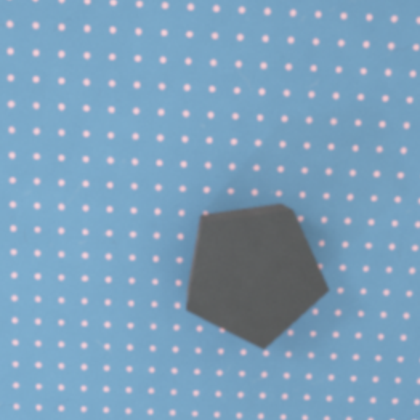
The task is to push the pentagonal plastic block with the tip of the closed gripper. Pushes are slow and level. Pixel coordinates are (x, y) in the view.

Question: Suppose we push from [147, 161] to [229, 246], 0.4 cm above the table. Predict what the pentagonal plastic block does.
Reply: It slides along with almost no turn.
